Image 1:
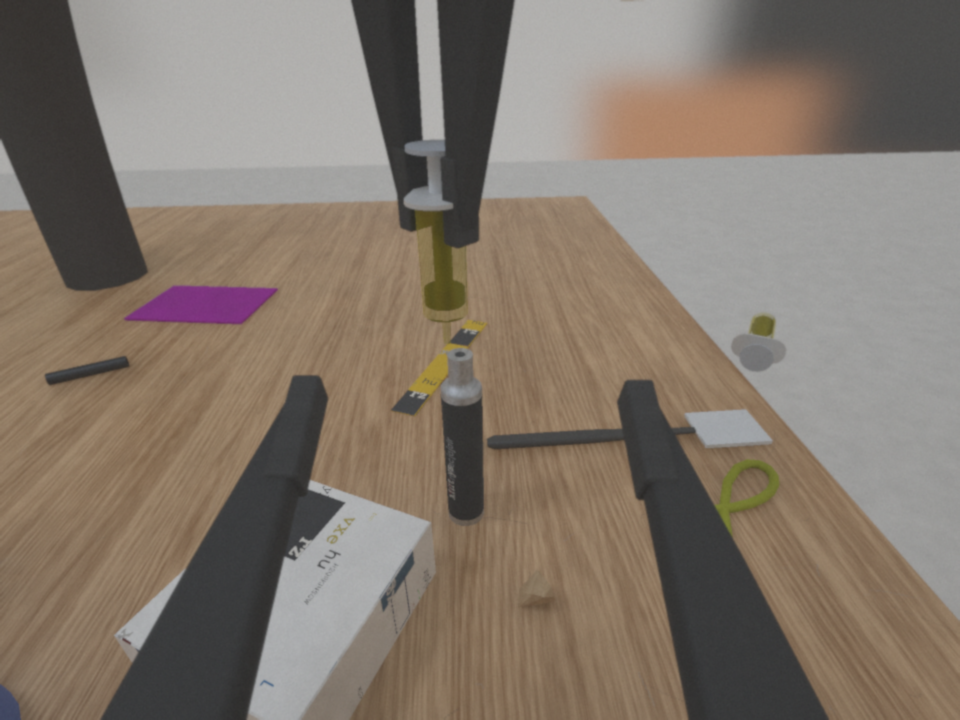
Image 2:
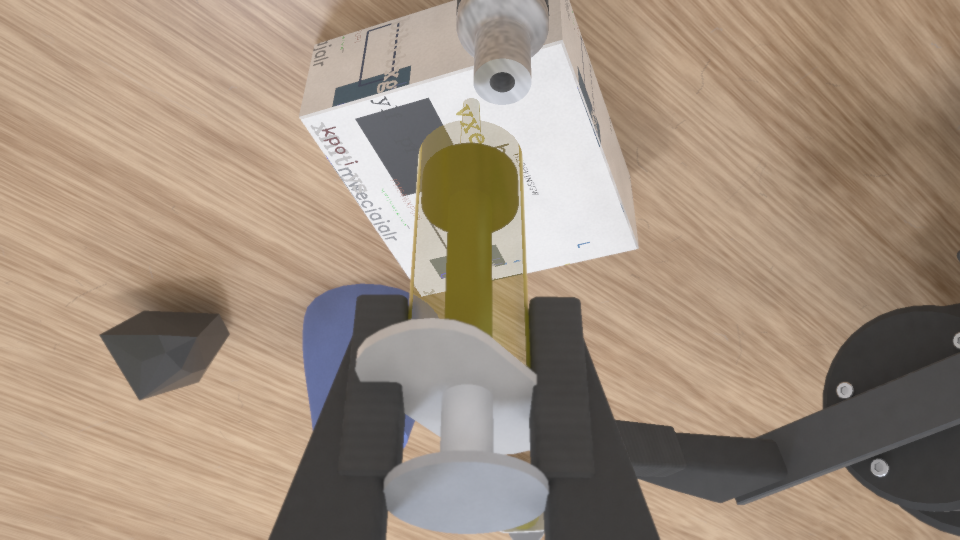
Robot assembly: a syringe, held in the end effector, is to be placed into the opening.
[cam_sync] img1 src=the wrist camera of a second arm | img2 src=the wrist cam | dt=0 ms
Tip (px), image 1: (447, 342)
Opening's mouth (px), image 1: (459, 354)
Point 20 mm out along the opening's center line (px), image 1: (458, 310)
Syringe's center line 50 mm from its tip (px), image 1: (440, 221)
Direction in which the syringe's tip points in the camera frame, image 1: [0.01, 0.84, 0.54]
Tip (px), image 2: (471, 104)
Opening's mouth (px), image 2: (502, 82)
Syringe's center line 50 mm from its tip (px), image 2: (468, 334)
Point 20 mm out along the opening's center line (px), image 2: (502, 159)
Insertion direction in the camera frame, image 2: [0.02, -0.77, 0.64]
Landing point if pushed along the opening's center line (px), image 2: (471, 89)
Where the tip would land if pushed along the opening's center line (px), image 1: (447, 351)
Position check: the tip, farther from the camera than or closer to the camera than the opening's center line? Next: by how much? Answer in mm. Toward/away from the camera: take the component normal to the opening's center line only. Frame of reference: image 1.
Farther, 3.0 mm
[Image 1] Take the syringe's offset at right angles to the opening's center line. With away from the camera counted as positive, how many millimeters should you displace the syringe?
-3.0 mm
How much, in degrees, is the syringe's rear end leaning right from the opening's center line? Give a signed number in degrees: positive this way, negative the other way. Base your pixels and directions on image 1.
0
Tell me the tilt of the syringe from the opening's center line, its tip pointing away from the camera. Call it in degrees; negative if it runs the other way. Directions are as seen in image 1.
1
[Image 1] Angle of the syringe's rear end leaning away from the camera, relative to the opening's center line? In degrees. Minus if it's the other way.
-1
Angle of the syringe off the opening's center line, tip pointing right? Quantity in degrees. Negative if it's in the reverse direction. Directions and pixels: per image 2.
-1
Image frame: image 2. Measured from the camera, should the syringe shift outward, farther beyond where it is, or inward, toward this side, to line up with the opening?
Inward
